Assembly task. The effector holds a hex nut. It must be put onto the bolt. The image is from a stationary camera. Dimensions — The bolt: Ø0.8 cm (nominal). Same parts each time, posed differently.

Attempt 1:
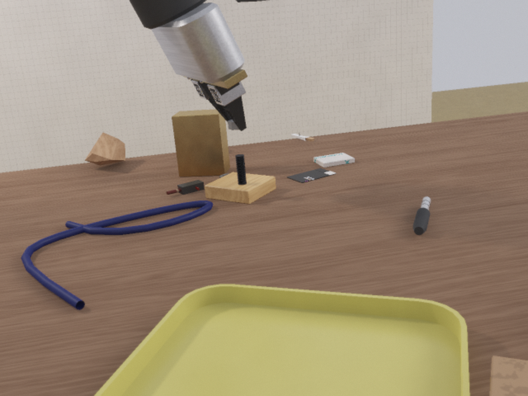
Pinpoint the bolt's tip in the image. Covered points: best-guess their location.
(239, 155)

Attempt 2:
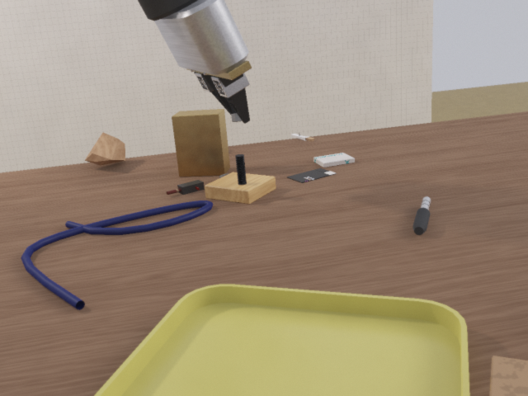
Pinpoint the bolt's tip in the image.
(239, 155)

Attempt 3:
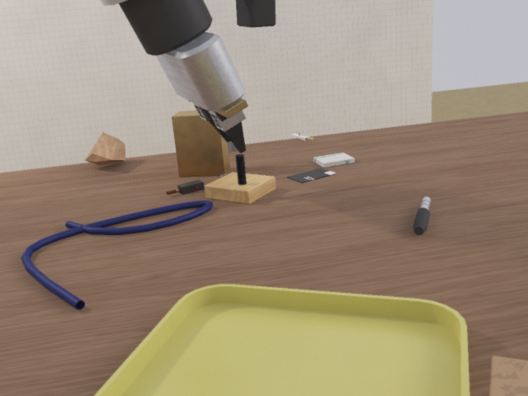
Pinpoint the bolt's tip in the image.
(239, 155)

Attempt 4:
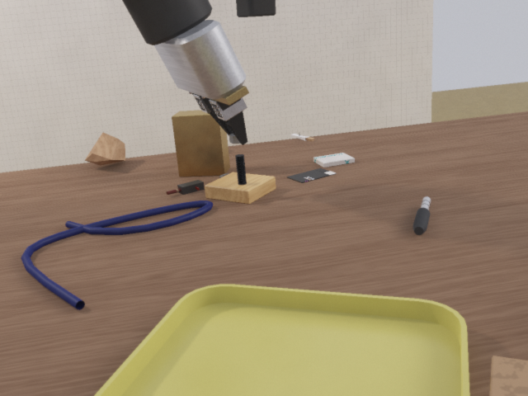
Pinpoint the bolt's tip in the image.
(239, 155)
